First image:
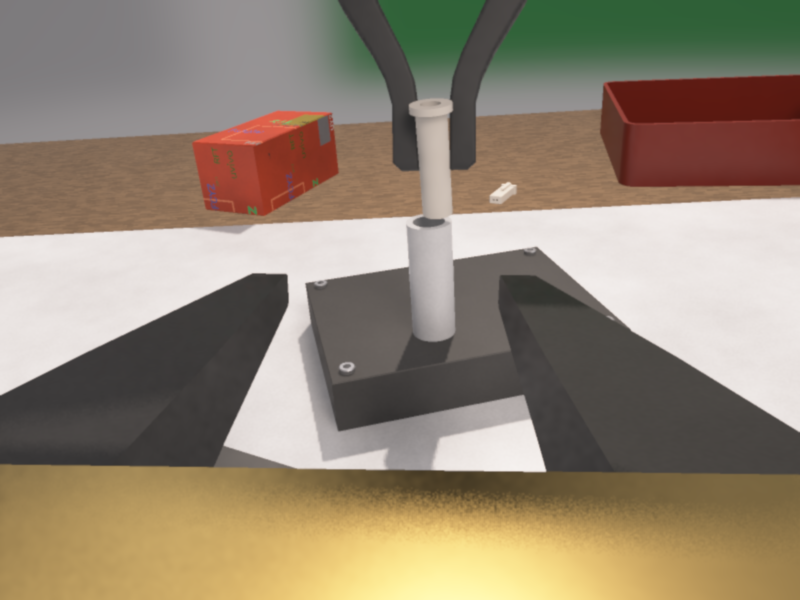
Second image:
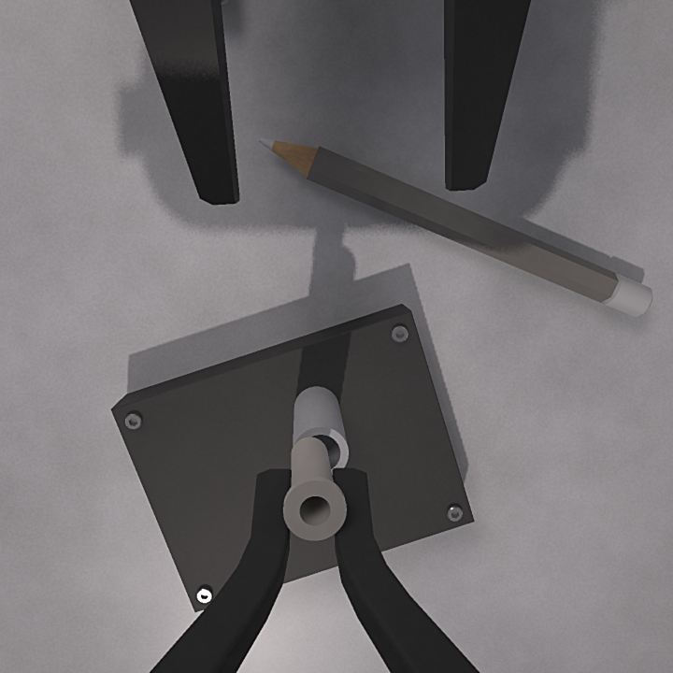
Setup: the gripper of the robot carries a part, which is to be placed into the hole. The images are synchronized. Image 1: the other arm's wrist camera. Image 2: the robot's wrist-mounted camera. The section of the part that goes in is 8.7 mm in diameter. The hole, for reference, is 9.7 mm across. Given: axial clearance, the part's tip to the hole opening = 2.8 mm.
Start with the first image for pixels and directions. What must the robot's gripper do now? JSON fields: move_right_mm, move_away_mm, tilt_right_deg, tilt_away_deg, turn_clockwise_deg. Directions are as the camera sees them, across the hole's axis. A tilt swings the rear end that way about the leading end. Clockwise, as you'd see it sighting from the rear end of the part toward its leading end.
{"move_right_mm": -2.7, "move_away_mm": 1.0, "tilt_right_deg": 1, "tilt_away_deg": 3, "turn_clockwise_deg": 0}
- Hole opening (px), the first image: [428, 221]
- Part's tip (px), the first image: [437, 213]
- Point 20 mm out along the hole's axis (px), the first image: [425, 154]
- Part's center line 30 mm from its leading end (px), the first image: [430, 110]
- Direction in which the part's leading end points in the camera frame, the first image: [0.09, 0.87, 0.49]
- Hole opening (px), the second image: [320, 453]
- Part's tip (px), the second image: [309, 454]
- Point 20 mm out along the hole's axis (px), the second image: [323, 489]
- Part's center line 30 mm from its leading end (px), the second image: [314, 507]
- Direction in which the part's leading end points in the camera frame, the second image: [-0.07, -0.14, 0.99]
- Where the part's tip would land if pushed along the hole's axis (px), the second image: [309, 450]
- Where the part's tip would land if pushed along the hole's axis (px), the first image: [438, 222]
